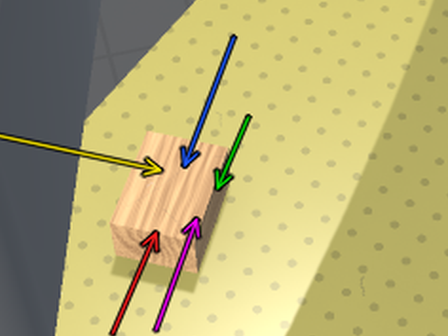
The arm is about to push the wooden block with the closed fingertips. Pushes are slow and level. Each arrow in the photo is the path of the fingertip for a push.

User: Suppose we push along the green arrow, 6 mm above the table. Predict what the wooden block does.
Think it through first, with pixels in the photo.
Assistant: The push goes from (248, 116) to (217, 187).
In the photo, it goes mostly down.
The center of mass is at (172, 201).
The push's line passes right of the center of mass.
Pushing down, right of the center of mass, turns it clockwise.
Answer: It slides, and turns clockwise by about 25° (seen from above).
